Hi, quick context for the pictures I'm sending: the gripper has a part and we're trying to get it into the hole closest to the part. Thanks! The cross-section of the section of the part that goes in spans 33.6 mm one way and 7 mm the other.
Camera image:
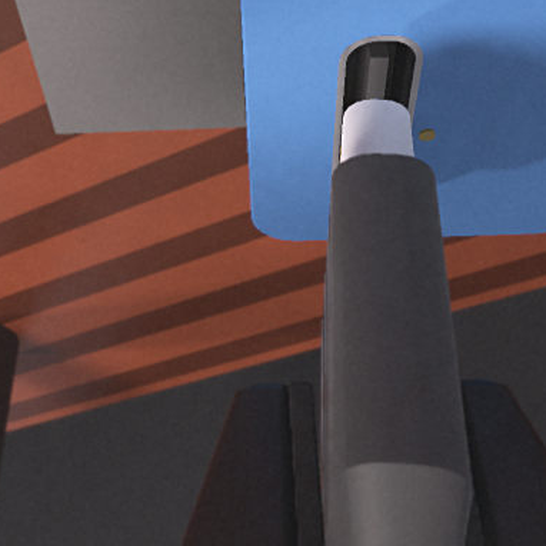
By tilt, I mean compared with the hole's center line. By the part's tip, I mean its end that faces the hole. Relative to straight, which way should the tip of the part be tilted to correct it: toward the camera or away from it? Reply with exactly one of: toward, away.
toward
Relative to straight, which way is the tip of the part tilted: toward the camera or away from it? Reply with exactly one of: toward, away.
away
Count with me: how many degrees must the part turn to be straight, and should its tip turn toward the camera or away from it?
5 degrees, toward the camera.
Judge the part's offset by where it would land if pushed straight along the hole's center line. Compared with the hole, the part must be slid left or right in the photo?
Right
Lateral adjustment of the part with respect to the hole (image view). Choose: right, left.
Right
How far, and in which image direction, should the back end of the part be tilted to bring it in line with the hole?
4° to the right
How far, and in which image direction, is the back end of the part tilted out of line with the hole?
4° to the left
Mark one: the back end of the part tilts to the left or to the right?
left
